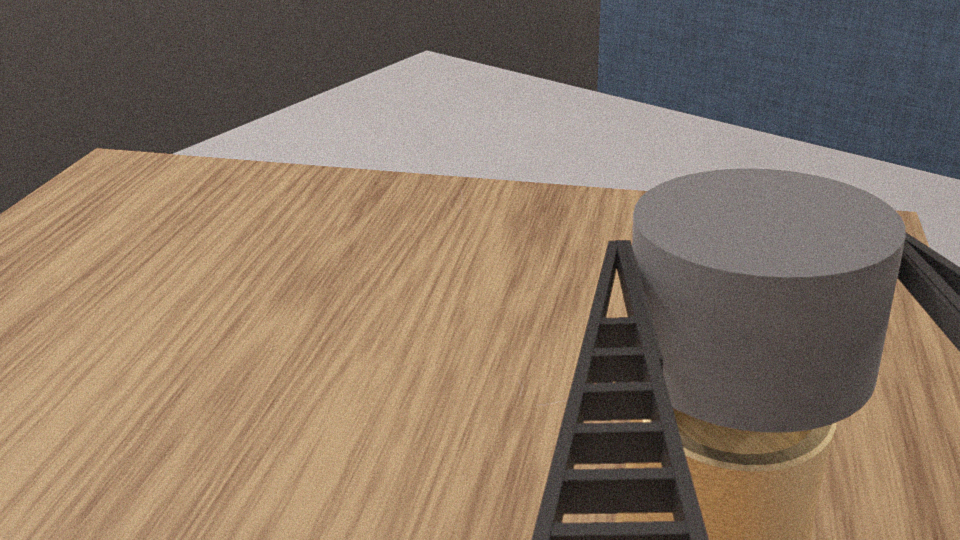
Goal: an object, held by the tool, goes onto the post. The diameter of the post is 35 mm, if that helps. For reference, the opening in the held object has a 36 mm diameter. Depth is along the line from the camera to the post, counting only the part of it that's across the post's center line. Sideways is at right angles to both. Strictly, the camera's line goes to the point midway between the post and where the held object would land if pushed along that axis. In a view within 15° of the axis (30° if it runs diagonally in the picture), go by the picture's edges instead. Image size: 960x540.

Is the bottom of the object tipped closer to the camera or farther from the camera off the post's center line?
closer
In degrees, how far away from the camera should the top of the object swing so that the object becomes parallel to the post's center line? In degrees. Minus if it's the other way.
-4
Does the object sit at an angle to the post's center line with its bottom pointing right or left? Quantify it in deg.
3° right
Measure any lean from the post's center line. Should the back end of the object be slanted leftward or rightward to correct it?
It should be slanted rightward.
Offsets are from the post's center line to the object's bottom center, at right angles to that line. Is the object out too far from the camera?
No
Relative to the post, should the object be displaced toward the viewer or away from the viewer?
Away from the viewer
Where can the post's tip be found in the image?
[732, 395]
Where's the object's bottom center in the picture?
[748, 358]
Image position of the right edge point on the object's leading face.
[876, 377]
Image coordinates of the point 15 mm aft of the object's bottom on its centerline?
[756, 280]
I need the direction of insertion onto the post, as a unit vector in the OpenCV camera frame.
[0.04, 0.84, 0.54]
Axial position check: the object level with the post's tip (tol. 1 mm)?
no
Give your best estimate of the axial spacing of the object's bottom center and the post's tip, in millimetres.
11.6
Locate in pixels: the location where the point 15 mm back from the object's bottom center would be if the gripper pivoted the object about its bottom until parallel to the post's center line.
[760, 284]
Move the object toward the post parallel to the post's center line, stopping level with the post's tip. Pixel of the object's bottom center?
[739, 410]
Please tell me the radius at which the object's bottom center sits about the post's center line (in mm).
3.9
